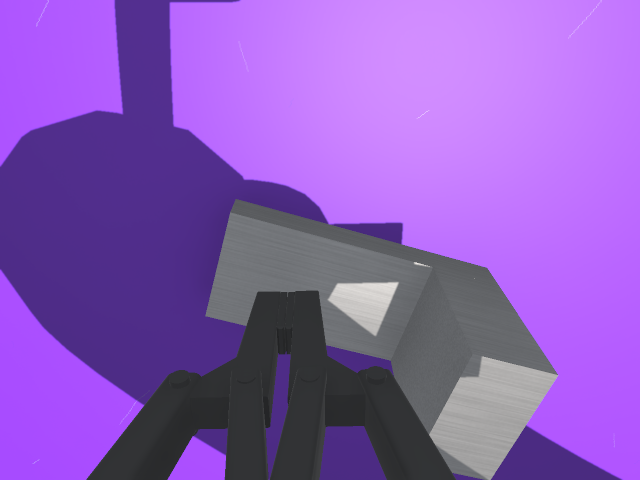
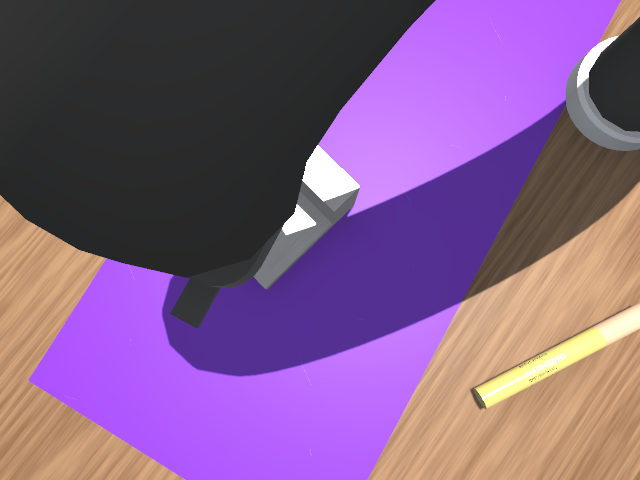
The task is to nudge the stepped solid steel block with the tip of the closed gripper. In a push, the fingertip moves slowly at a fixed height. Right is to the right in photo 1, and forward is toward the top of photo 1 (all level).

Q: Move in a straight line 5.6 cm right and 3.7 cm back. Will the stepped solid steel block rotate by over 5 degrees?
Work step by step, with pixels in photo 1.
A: The push goes from (288, 304) to (453, 395).
In photo 1, it goes mostly right.
The center of mass is at (399, 325). Projected to the push's height, it's at (404, 344).
The push's line passes below the center of mass.
Pushing right, below the center of mass, turns it counterclockwise.
Answer: Yes.
